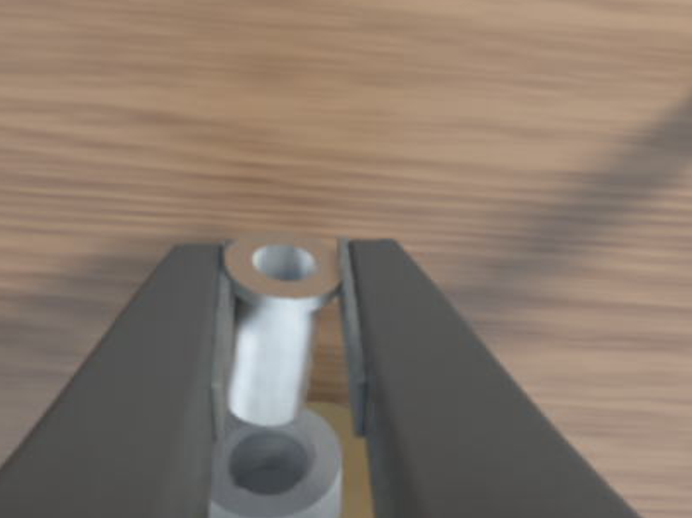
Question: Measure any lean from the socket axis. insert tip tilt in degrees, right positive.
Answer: -8.1

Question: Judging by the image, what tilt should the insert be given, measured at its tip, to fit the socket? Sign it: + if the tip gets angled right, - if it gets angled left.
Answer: 8.1°
